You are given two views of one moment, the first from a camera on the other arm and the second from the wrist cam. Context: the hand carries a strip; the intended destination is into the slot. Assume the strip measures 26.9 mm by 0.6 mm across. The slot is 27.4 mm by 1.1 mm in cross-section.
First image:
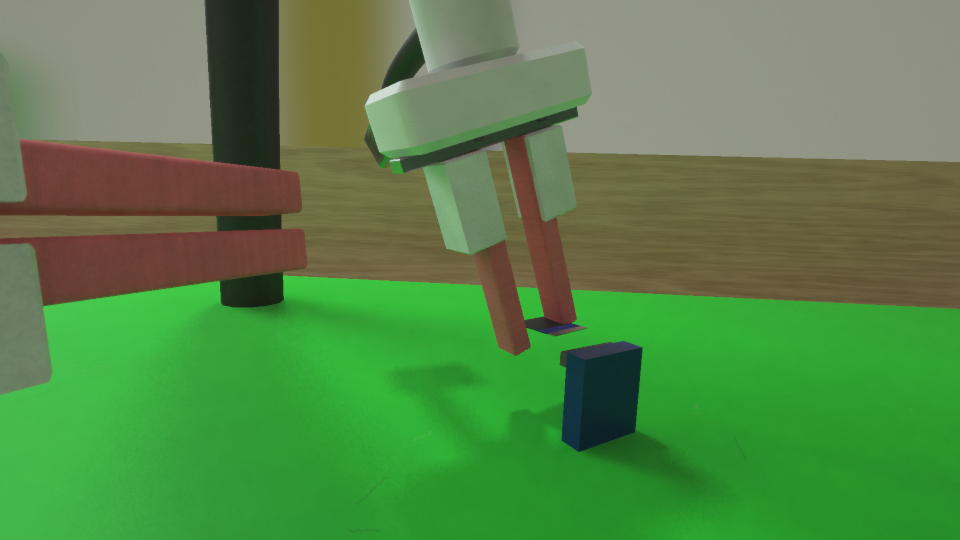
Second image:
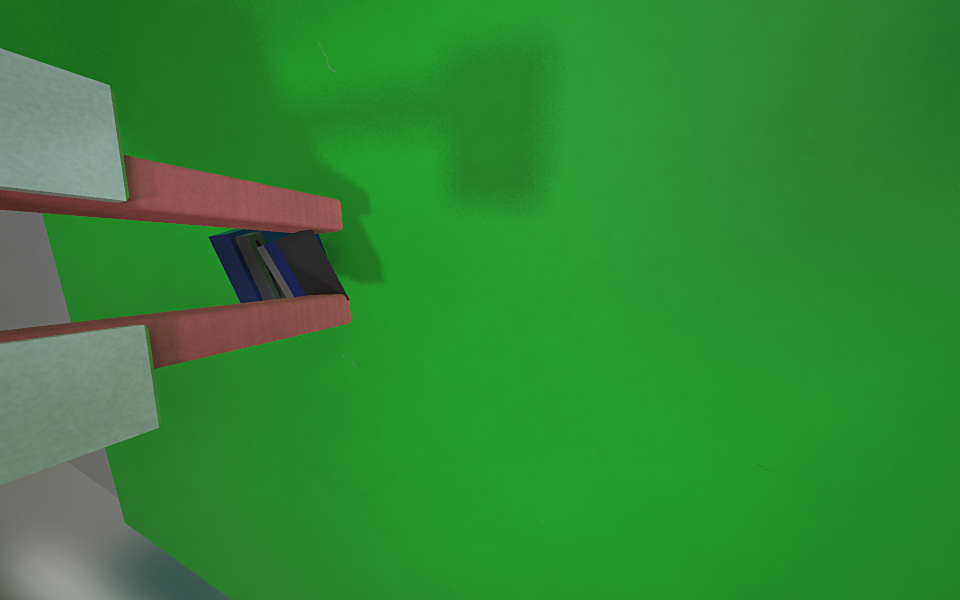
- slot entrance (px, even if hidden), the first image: [585, 352]
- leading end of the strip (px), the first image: [571, 332]
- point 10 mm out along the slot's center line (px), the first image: [571, 346]
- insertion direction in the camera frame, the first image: [0.53, 0.15, -0.83]
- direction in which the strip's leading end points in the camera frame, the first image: [0.67, 0.14, -0.73]
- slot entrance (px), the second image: [271, 274]
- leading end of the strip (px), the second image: [277, 281]
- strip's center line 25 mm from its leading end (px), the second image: [324, 266]
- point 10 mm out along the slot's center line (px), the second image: [290, 272]
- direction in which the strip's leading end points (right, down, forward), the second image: [-0.88, 0.18, 0.44]
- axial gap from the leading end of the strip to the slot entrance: 10.9 mm
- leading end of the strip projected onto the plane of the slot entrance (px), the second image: [256, 282]
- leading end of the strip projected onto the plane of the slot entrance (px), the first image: [587, 337]

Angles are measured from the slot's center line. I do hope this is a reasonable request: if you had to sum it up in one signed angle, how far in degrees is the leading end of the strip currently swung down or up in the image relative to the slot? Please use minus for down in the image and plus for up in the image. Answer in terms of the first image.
+3°

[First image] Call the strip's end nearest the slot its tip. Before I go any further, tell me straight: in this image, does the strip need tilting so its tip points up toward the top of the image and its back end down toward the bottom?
No

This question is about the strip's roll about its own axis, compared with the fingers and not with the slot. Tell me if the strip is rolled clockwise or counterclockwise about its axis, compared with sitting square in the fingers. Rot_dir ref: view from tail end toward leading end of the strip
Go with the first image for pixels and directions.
counterclockwise

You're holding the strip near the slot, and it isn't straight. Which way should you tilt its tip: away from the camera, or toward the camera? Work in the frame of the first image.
toward
